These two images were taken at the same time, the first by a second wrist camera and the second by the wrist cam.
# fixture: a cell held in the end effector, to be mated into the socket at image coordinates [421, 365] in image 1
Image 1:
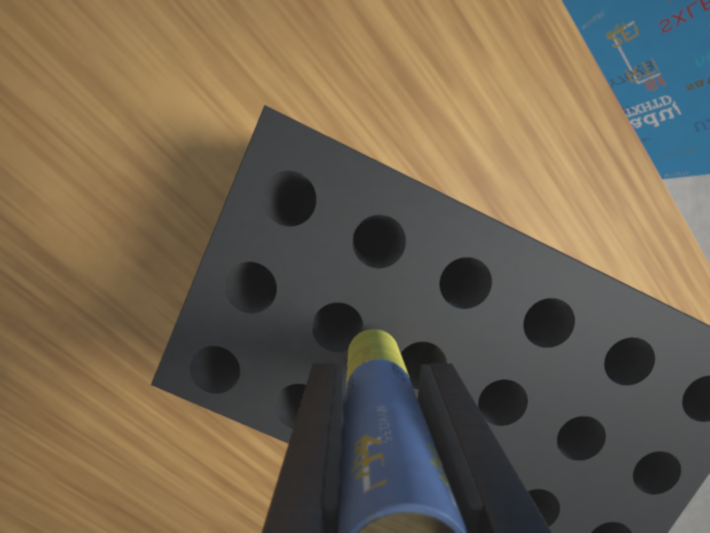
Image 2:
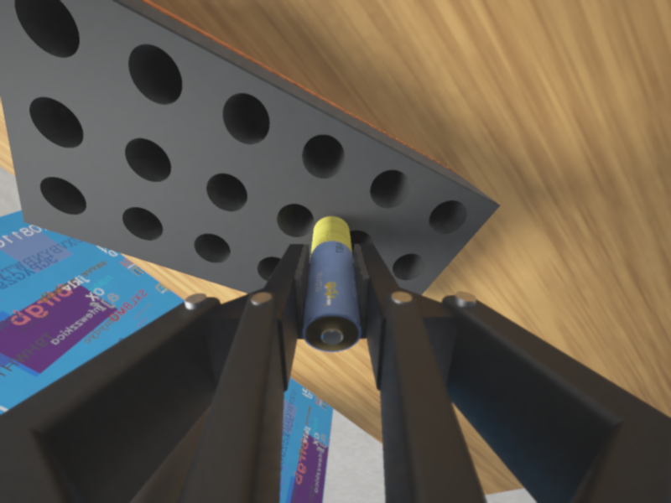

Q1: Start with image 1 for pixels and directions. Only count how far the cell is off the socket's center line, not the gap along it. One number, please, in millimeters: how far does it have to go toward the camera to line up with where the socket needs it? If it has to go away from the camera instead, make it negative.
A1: -11 mm
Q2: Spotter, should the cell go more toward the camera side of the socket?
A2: No
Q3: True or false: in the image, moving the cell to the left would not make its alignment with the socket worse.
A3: False
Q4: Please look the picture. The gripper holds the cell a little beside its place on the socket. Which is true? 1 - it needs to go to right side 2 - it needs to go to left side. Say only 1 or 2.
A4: 1
